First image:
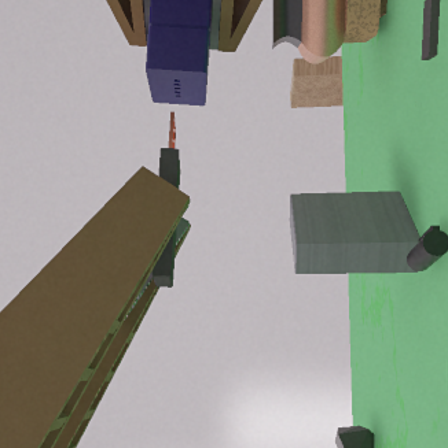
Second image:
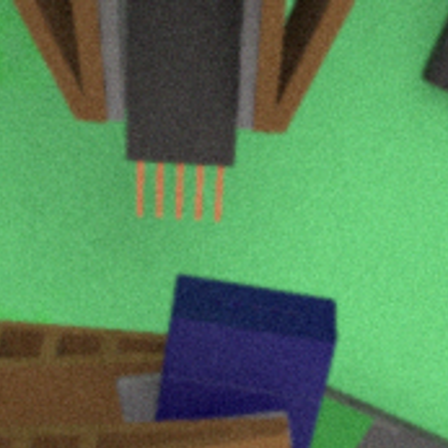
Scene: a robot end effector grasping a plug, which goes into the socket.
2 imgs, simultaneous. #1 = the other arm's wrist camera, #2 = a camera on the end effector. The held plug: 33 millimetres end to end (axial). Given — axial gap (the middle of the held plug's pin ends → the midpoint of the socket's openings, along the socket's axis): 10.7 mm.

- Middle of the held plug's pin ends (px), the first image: [173, 122]
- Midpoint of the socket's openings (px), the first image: [177, 88]
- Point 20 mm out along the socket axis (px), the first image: [170, 180]
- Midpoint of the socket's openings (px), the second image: [255, 307]
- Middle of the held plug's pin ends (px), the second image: [178, 217]
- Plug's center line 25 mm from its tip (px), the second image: [186, 12]
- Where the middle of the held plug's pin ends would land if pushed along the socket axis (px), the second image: [167, 291]
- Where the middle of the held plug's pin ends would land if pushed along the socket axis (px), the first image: [177, 69]
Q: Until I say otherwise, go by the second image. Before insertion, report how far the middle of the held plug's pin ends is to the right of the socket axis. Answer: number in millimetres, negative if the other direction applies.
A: -12.1
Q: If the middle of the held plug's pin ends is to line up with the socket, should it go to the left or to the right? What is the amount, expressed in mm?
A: Right, 12.1 mm
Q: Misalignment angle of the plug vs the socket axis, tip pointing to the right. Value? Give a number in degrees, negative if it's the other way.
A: 6
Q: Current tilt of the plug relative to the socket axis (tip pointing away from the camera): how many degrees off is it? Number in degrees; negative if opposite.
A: -1
